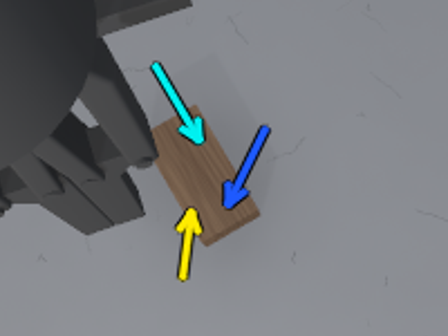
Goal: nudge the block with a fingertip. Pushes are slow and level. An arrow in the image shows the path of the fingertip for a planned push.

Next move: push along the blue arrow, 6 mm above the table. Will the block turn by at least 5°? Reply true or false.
true
